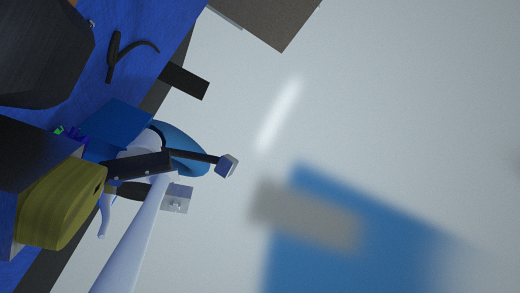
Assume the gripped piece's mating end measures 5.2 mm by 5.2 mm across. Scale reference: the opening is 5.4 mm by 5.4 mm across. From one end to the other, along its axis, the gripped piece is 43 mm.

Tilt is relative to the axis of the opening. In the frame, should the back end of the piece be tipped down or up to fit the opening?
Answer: down
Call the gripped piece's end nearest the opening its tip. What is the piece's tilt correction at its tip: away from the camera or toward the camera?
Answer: The tip needs 7° toward the camera.
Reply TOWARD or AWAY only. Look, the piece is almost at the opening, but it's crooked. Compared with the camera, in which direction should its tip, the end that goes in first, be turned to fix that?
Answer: TOWARD
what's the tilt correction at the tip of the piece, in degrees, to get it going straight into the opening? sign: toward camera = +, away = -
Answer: +7°
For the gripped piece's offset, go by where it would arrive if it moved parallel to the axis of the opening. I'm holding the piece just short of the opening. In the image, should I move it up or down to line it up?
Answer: down
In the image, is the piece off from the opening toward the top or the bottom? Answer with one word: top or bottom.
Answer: top
